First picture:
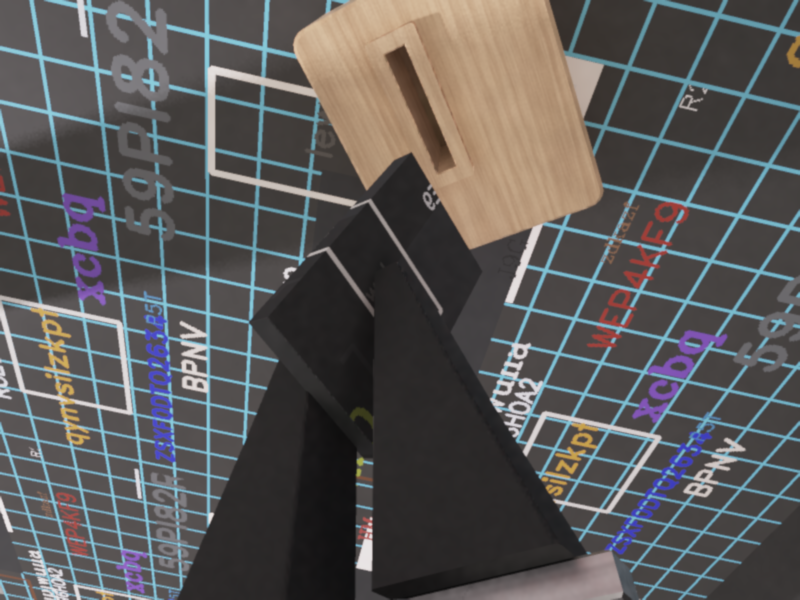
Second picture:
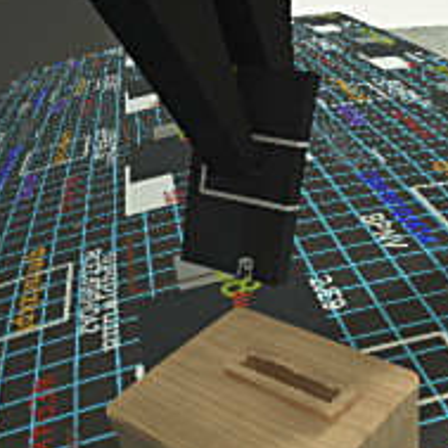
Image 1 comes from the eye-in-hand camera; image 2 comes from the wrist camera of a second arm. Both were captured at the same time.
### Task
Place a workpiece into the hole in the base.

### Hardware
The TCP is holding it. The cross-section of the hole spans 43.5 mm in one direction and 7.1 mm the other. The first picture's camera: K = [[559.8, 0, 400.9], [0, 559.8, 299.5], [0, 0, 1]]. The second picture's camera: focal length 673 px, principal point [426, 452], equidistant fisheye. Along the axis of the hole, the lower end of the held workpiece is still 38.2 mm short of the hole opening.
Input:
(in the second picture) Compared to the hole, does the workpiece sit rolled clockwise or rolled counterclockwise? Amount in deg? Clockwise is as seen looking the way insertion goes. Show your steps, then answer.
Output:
Across its tip, its midline runs from [186, 259] to [282, 286]
Matched to the hole, that would run from [191, 258] to [277, 287]
So it's rolled about 7° counterclockwise
Answer: 7° counterclockwise

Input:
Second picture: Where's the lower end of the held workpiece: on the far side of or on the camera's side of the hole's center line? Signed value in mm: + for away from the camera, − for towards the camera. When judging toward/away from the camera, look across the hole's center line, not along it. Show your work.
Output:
The second picture: tip at [231, 271], hole at [288, 376]
The first picture: tip at [440, 217], hole at [422, 113]
Let g be the gap along the axis, d the offset away from the second picture's camera, and s the offset to the right in the second picture
s ≈ -13.7 mm
In the second picture it looks 39.8 mm out along the axis: 0.78 g + 0.62 d + 0.02 s = 39.8
In the first picture it looks 27.6 mm out along the axis: 0.28 g + 0.96 d - 0.09 s = 27.6
Solving: g = 38.5 mm, d = 16.2 mm
Answer: 16.2

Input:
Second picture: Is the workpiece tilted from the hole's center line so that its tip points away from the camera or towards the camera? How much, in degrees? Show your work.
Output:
If it were straight, the workpiece would be seen about 61° from end-on
It's seen about 75° from end-on
Its tail end leans 75 - 61 = 14° away from the camera, so its tip points towards the camera
Answer: 14° towards

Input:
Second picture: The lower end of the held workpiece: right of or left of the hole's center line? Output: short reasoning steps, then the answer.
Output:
Tip at [231, 271], hole at [288, 376]
Gap along the axis ≈ 38.2 mm
Pushed straight in, it lands at [248, 357]
Its miss has a component of 36.3 px left
Scale that way ≈ 2.66 px/mm
Offset = 36.3 / 2.66 = 13.6 mm
Answer: left

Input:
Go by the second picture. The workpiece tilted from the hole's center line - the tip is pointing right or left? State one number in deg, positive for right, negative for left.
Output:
-15

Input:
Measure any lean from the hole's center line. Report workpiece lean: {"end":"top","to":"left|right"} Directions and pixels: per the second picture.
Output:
{"end":"top","to":"right"}
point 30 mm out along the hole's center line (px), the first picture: [415, 142]
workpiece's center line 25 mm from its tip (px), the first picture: [406, 266]
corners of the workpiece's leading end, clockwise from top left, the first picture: [394, 159], [412, 151], [482, 271], [465, 275]
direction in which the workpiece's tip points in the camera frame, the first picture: [0.41, -0.63, 0.66]
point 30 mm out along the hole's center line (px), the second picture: [277, 308]
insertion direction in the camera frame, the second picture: [-0.01, 0.70, 0.72]
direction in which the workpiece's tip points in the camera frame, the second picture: [-0.20, 0.87, 0.46]
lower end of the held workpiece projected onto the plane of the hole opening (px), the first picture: [444, 170]

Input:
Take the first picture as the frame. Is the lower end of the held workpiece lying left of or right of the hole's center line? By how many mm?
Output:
10.3 mm right

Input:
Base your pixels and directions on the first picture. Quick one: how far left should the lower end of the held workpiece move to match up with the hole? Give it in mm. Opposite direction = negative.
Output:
10.3
